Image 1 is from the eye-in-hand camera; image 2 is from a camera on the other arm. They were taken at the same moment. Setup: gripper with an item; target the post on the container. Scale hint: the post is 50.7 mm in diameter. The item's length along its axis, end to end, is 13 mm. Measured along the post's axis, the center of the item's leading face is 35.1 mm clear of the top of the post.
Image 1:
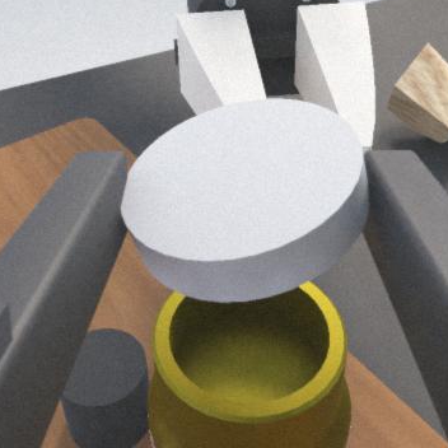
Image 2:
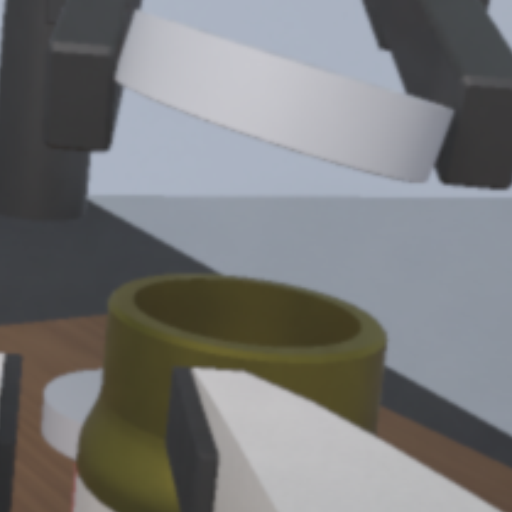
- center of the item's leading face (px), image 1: (249, 209)
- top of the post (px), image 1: (248, 330)
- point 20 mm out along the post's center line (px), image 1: (248, 277)
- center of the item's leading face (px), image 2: (265, 127)
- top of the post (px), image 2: (245, 309)
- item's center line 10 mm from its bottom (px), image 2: (284, 72)
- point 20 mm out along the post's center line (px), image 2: (256, 204)
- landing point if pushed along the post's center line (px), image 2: (245, 321)
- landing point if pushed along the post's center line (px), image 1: (249, 308)
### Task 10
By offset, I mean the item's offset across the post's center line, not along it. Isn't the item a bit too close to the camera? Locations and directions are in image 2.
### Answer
Yes
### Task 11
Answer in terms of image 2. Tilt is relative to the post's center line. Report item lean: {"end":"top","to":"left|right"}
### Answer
{"end":"top","to":"right"}
